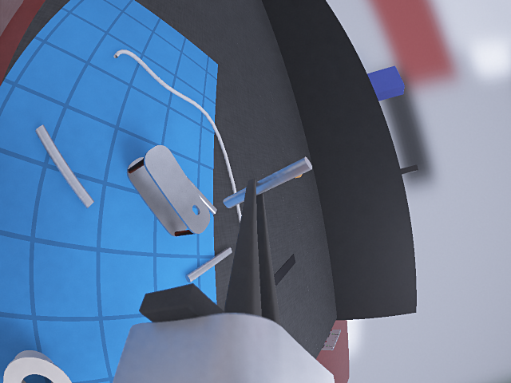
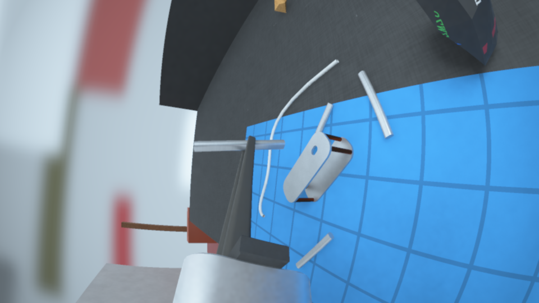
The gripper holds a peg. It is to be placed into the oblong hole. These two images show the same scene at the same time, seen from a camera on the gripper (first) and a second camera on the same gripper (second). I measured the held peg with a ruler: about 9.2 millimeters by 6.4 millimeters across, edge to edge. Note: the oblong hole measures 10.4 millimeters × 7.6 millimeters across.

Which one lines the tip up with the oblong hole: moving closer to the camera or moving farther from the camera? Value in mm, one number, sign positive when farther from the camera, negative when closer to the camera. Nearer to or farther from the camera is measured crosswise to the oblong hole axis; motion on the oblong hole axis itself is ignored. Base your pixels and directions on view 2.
1

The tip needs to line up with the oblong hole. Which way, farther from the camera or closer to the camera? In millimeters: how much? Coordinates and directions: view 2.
1 mm farther

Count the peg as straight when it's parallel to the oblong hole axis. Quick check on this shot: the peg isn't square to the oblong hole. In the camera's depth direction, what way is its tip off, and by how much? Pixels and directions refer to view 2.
Toward the camera, 5.9°

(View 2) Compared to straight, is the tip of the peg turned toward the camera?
Yes

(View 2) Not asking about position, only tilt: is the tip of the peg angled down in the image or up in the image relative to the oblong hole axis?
Up

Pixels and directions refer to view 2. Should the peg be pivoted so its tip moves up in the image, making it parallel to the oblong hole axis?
No

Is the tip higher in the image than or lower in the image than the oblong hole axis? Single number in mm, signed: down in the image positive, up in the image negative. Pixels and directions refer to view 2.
-1
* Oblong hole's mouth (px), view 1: (196, 210)
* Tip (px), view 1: (227, 203)
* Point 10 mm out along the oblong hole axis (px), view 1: (203, 208)
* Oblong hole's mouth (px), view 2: (314, 150)
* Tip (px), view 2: (283, 144)
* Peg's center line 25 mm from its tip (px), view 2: (256, 145)
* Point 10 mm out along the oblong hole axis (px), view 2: (306, 149)
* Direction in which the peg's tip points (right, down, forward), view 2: [0.93, -0.03, 0.36]
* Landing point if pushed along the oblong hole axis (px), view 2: (314, 149)
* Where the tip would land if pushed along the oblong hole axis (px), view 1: (196, 210)
